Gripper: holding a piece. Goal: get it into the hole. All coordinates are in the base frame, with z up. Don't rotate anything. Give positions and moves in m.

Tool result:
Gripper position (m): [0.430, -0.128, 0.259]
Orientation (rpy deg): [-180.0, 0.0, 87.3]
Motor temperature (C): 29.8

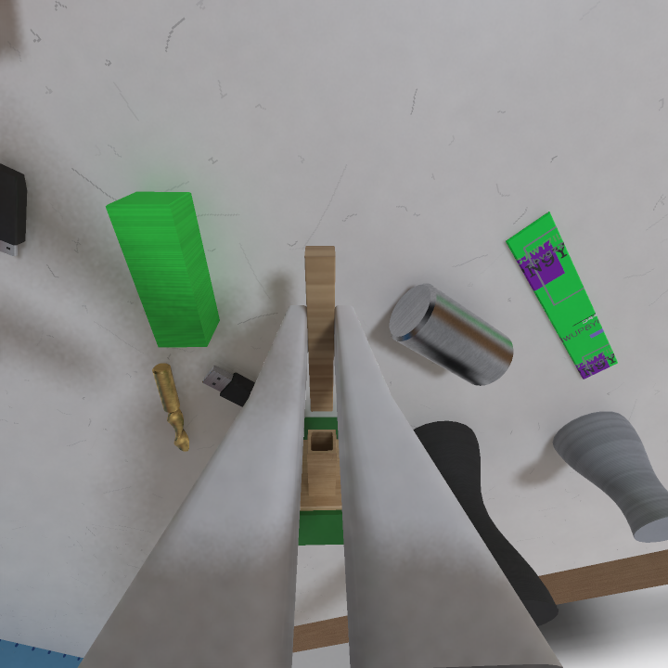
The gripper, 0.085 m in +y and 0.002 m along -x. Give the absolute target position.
[0.428, -0.043, 0.259]
